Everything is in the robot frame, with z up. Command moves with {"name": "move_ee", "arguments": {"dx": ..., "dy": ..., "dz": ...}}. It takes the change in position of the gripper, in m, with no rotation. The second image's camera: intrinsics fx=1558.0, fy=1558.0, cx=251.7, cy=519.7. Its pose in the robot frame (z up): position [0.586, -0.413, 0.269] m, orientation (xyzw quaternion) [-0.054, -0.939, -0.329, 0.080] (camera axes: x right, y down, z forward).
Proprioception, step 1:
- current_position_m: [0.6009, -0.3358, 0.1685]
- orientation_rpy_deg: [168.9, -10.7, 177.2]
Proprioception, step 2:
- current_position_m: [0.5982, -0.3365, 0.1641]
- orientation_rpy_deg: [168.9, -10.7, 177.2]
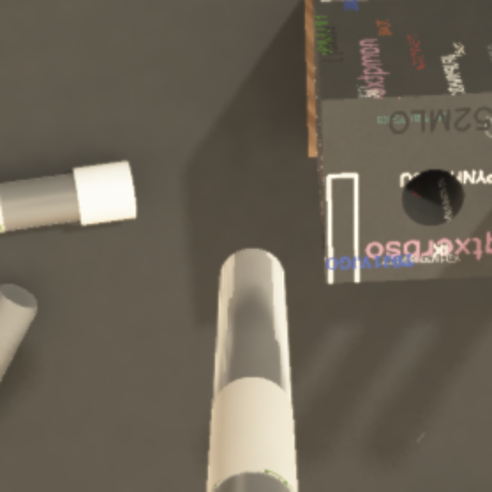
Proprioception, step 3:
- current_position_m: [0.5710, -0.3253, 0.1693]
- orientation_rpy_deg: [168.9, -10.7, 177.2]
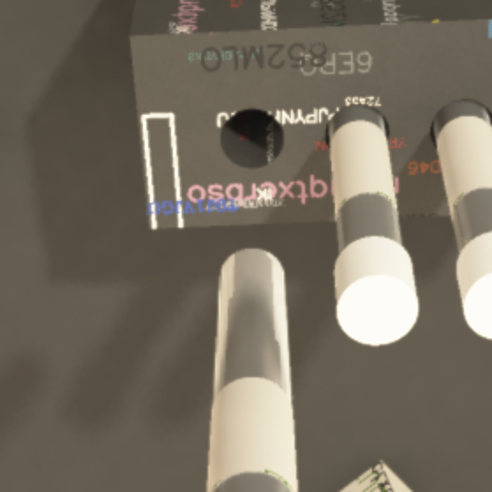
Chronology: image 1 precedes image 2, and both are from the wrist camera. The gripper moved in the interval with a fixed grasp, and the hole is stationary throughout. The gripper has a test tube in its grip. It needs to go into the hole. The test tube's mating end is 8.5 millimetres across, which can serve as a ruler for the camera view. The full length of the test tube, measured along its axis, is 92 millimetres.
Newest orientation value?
[168.9, -10.7, 177.2]

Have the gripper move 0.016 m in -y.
{"name": "move_ee", "arguments": {"dx": 0.0000, "dy": -0.0160, "dz": 0.0000}}
